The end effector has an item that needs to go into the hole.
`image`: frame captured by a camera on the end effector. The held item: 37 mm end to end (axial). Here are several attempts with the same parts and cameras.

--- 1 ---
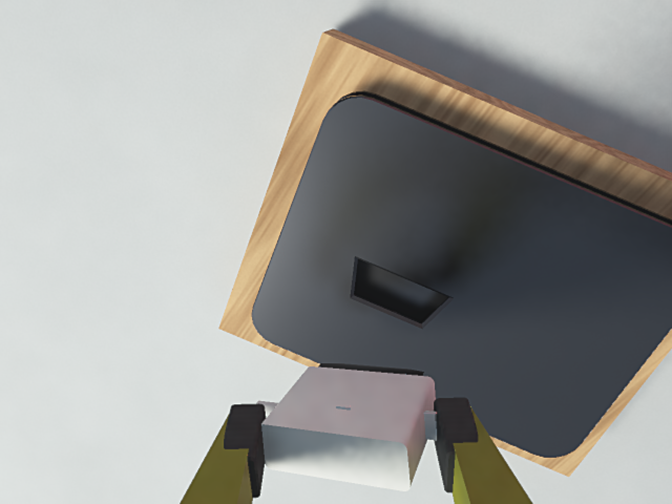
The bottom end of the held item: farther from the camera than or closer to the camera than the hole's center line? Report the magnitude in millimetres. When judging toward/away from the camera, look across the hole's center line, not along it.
Farther, 14.6 mm

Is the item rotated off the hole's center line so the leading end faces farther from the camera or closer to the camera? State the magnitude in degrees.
Farther, 3°
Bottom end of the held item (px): (377, 378)
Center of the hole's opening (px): (395, 295)
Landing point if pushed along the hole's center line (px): (384, 332)

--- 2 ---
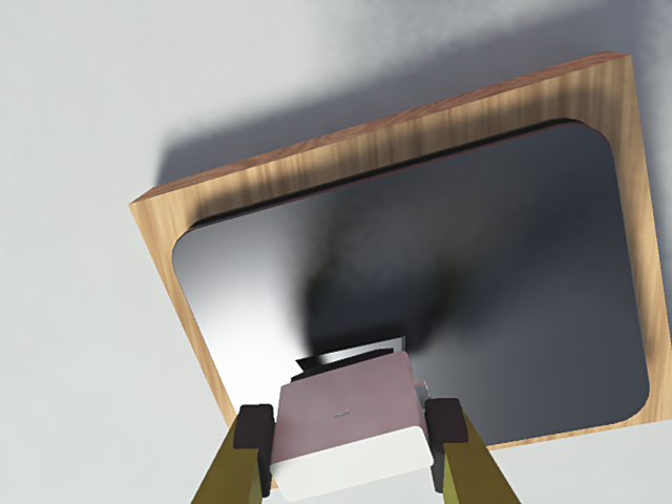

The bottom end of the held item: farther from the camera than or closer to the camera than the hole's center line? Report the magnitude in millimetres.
Closer, 0.7 mm

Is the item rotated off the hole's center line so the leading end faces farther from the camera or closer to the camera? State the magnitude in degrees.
Closer, 3°
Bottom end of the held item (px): (347, 369)
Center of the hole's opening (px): (355, 368)
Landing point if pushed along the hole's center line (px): (348, 365)

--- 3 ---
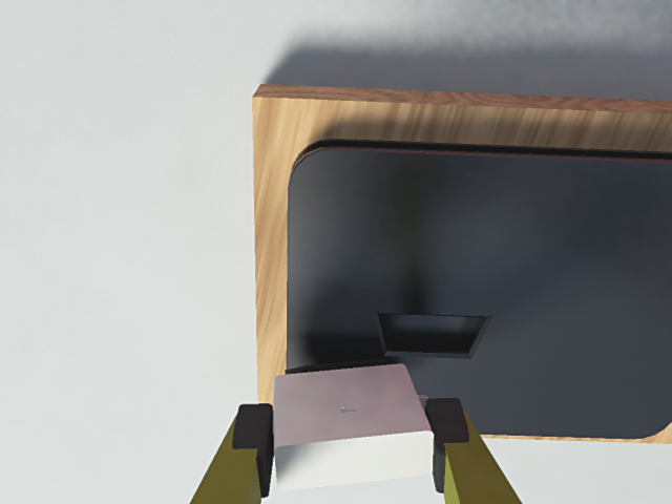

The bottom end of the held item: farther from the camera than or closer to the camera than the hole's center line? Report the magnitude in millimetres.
Farther, 8.0 mm

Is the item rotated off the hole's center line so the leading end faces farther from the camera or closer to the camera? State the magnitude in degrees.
Farther, 4°
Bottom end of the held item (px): (337, 374)
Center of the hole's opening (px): (430, 336)
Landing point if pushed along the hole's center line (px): (337, 369)

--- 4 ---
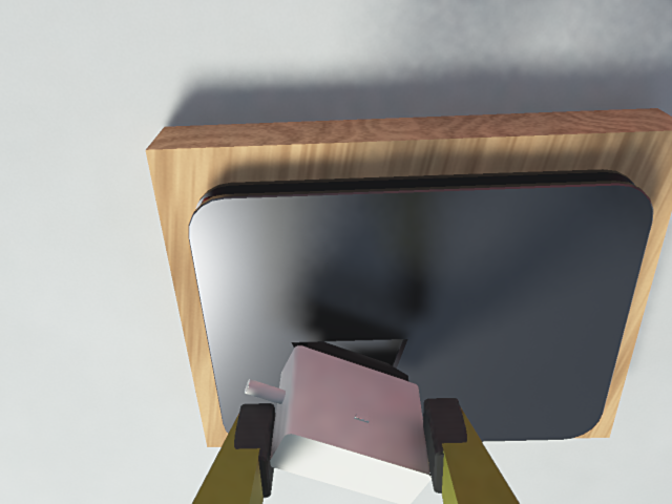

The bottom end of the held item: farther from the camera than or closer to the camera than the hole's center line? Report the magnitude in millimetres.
Closer, 2.4 mm

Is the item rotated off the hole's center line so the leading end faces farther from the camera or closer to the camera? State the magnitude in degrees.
Closer, 3°
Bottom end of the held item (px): (350, 361)
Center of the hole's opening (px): (350, 360)
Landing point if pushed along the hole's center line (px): (349, 353)

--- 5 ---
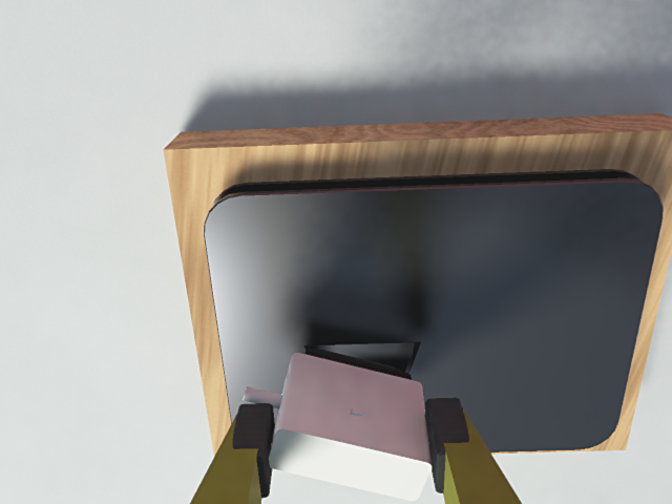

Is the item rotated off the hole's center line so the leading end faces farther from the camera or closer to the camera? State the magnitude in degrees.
Closer, 1°
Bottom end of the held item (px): (353, 368)
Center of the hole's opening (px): (362, 364)
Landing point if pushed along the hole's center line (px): (353, 364)

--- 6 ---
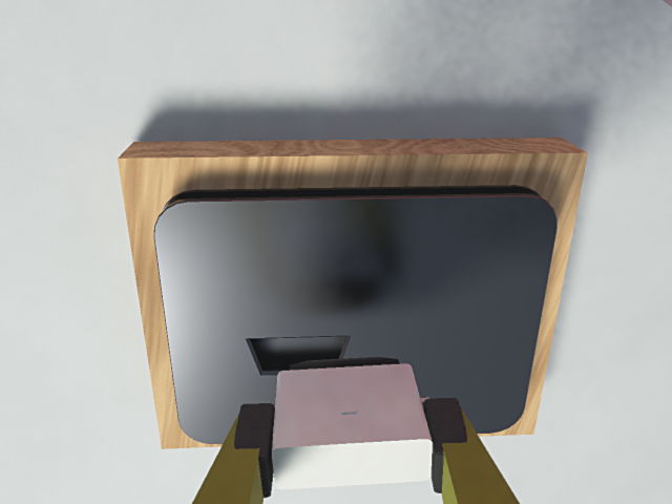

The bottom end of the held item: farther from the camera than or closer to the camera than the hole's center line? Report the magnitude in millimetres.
Closer, 7.2 mm

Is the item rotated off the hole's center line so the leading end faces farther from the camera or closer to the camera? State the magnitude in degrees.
0°
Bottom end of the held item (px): (343, 369)
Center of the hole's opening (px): (298, 355)
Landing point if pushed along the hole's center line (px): (339, 334)

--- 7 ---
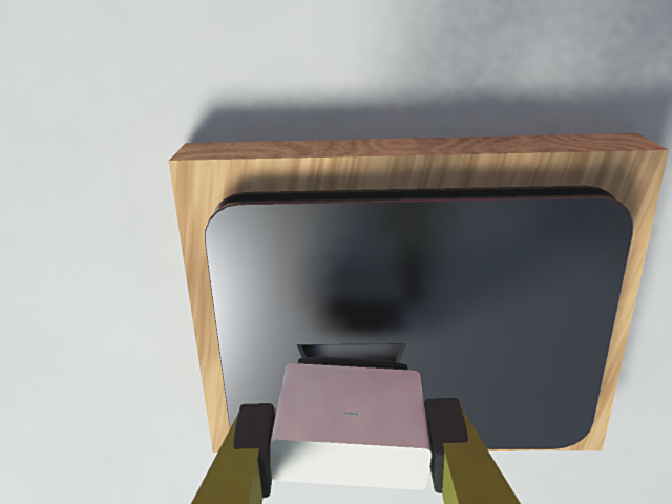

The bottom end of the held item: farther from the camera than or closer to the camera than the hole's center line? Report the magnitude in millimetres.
Closer, 6.4 mm

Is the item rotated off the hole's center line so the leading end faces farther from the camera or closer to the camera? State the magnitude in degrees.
0°
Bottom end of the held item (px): (352, 369)
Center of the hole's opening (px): (351, 363)
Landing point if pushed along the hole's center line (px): (351, 346)

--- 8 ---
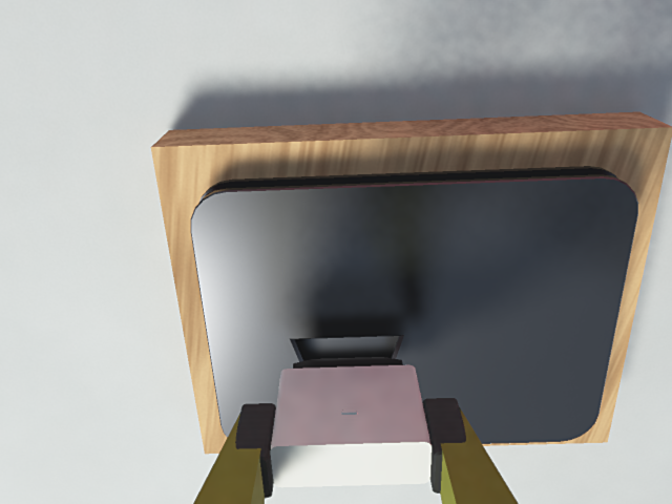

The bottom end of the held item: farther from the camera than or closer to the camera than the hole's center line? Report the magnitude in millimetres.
0.0 mm

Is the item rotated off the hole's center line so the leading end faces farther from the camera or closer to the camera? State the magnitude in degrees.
0°
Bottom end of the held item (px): (347, 369)
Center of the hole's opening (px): (347, 357)
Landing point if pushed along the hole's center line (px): (347, 357)
